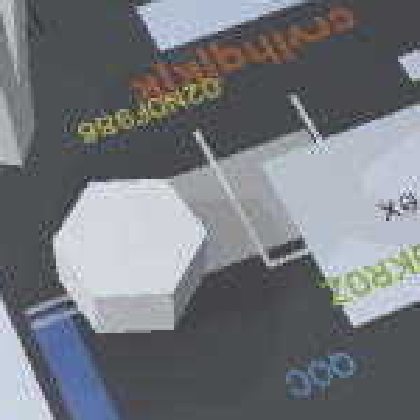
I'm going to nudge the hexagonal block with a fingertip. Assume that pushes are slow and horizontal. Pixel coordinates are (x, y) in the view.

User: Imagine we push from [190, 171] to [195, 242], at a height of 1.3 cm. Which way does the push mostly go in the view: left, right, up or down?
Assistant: down

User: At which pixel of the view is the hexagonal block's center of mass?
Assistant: [131, 256]

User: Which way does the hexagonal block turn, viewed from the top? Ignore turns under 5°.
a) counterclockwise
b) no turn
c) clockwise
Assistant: c
